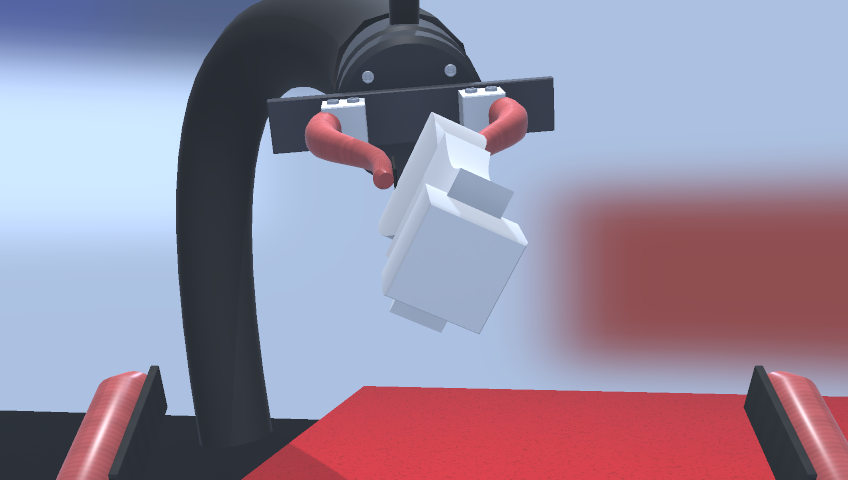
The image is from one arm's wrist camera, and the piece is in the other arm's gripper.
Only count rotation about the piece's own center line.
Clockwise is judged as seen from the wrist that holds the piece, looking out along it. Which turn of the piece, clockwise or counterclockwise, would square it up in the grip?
Clockwise
